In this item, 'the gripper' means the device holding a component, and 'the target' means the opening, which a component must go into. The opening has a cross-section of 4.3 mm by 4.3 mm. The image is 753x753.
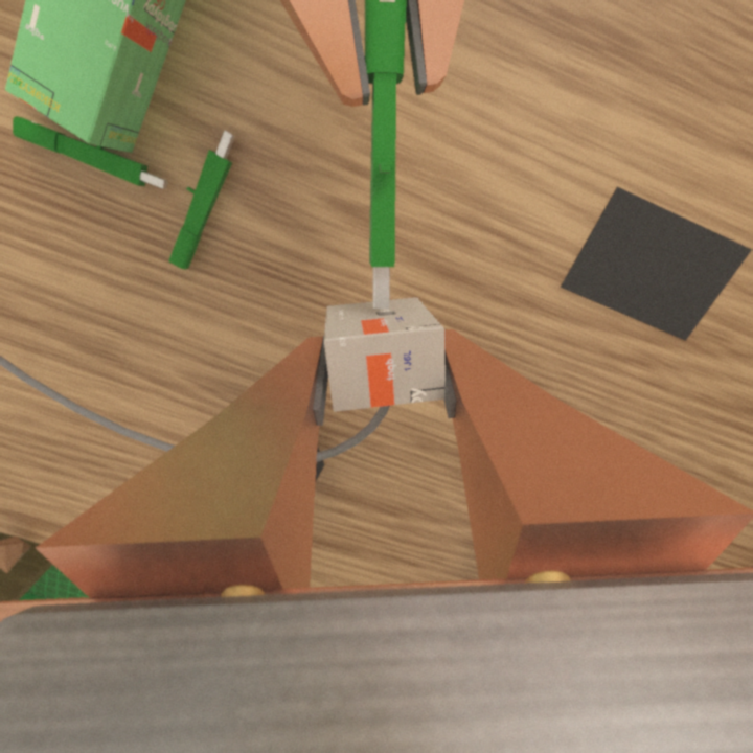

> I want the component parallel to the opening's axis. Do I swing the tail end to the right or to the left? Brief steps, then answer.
Tip at (380, 307)
50 mm back along its center line: (384, 55)
If it were straight, that would be at (361, 54)
The difference has a component of 22.5 px to the right
At about 5.11 px/mm, that's 22.5 / 5.11 = 4.4 mm
Its tail end leans asin(4.4 / 50) = 5° that way, so its tip points to the left
So: left
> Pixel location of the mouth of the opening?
(386, 312)
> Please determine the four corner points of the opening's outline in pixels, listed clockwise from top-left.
(376, 311), (393, 309), (395, 314), (378, 315)
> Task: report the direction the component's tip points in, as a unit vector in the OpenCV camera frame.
[-0.01, 0.93, 0.38]
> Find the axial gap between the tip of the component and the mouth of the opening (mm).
1.7
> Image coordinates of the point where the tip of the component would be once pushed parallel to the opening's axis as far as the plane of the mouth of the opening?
(381, 313)
